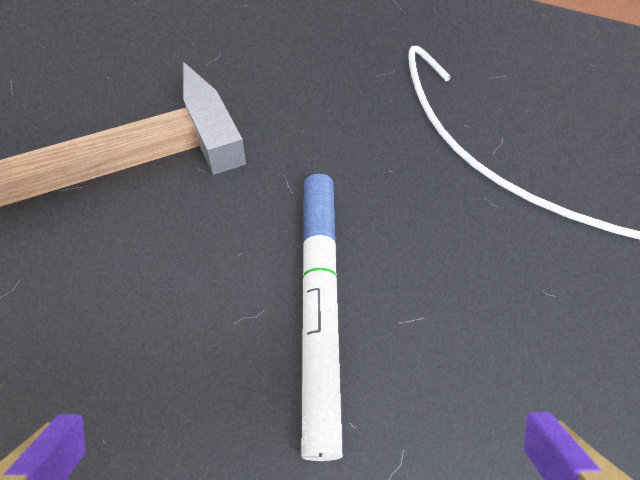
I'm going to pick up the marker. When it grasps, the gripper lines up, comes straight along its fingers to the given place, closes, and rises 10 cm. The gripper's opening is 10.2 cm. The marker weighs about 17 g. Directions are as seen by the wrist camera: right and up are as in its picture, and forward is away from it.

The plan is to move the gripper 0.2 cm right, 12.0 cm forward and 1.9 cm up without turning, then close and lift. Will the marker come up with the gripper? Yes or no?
Yes

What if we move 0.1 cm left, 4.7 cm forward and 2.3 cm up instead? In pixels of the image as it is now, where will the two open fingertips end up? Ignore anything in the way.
(148, 308) and (462, 308)

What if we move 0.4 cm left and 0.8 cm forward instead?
(84, 421) and (495, 419)
